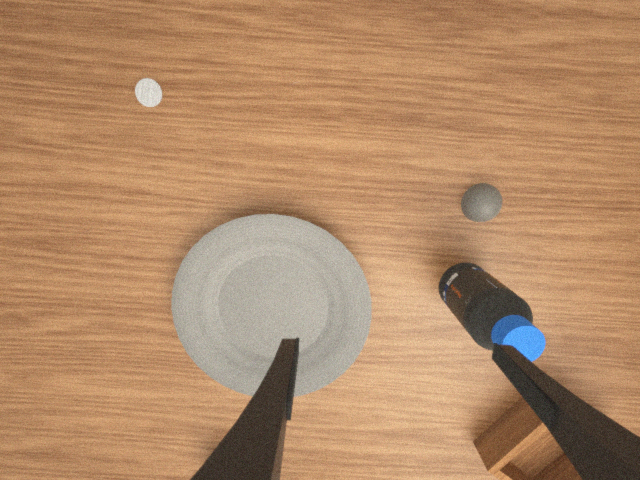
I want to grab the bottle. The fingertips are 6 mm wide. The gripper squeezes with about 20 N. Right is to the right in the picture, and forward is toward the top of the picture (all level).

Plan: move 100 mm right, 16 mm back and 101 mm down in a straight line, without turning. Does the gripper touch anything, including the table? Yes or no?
No
